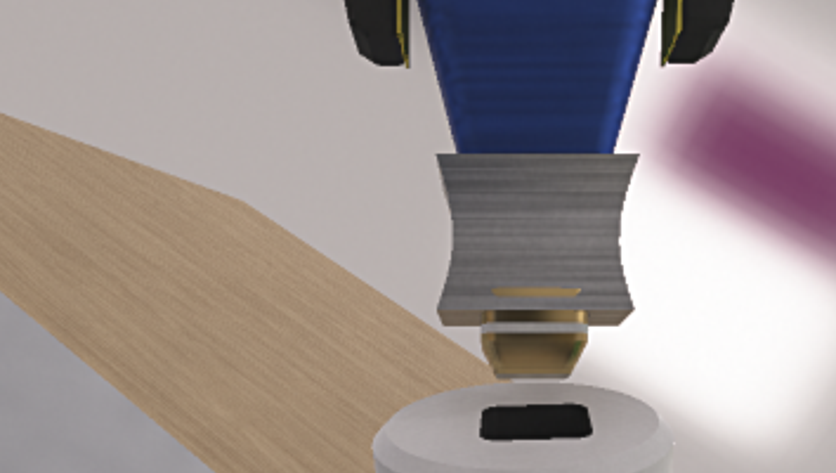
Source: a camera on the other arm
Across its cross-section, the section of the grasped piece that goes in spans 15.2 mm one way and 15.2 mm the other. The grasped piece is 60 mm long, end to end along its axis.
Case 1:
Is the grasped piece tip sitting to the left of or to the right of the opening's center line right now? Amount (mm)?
left, 0.3 mm

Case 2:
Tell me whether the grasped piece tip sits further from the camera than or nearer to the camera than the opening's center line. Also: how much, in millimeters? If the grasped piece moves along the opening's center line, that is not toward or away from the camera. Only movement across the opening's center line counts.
further, 6.7 mm

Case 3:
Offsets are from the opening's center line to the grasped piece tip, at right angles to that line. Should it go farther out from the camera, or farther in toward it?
Farther in toward the camera, 6.7 mm.

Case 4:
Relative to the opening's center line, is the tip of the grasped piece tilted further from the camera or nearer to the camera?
nearer

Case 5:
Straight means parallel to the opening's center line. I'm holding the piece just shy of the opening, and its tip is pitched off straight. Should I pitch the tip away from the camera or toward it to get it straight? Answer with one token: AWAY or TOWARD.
AWAY

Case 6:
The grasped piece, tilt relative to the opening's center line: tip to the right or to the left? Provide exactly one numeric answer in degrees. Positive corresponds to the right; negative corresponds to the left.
-1.6

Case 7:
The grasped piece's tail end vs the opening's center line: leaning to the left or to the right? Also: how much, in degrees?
right, 1.6 degrees

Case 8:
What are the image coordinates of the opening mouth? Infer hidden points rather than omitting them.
[535, 421]

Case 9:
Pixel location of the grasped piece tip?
[532, 376]

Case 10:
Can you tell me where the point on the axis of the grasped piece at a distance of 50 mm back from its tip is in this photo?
[536, 14]

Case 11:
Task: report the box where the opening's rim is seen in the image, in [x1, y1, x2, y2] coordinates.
[478, 403, 595, 441]

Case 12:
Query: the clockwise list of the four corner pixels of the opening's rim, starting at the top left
[482, 406], [586, 403], [595, 438], [478, 441]

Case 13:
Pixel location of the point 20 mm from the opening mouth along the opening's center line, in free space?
[533, 276]

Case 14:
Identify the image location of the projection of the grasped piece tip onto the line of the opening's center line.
[534, 389]

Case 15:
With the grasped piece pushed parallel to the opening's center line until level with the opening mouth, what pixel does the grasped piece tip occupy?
[532, 407]
